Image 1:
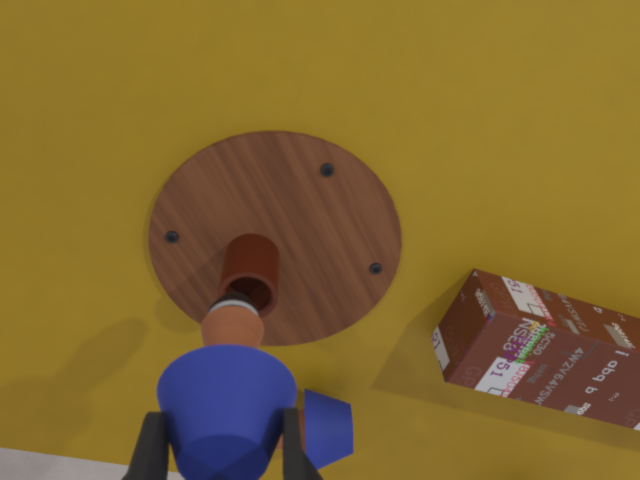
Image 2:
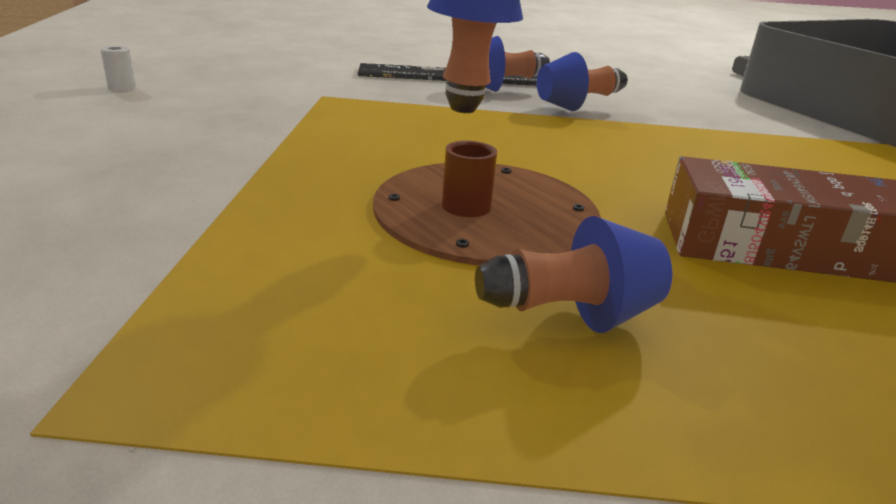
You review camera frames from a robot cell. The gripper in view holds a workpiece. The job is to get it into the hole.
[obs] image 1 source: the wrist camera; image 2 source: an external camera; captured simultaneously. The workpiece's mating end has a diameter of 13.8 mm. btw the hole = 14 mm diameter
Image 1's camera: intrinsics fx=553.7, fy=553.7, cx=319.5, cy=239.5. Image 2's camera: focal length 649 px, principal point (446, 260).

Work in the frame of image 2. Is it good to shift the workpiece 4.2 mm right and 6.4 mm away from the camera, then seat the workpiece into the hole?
No. That move goes the wrong way. Tilt the workpiece's rear end 3 deg left, pivoting on its tip. Move the workpiece 4.2 mm right and 6.4 mm toward the camera. Then slide it straight in.
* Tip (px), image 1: (234, 303)
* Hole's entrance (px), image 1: (247, 297)
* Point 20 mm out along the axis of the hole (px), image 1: (242, 342)
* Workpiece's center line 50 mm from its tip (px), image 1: (222, 461)
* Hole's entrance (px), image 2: (471, 149)
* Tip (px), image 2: (462, 109)
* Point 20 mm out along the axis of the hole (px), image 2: (476, 93)
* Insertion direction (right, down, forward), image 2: [-0.07, 0.87, 0.50]
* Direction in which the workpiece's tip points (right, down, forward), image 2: [-0.11, 0.86, 0.50]
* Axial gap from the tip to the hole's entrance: 12.2 mm
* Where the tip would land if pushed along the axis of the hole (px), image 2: (460, 142)
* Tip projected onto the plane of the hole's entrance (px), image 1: (238, 277)
